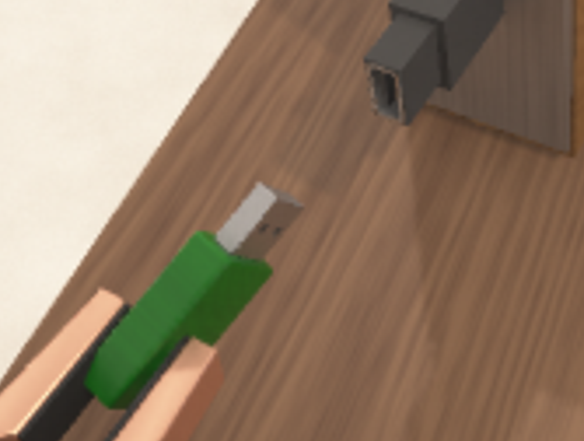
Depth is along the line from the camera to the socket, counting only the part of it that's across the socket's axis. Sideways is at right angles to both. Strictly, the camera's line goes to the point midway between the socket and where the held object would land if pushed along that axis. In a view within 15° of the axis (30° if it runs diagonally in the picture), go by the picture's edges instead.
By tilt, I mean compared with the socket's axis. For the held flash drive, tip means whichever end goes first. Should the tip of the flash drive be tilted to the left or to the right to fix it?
The tip should be tilted to the left.

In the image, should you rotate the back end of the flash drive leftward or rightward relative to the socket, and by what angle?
Rightward, 2°

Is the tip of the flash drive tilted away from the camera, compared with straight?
No

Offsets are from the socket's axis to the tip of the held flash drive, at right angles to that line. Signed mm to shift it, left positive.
-3.7 mm

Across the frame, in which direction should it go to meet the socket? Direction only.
right

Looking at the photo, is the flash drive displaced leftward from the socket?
Yes

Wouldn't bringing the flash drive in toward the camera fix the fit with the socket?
Yes
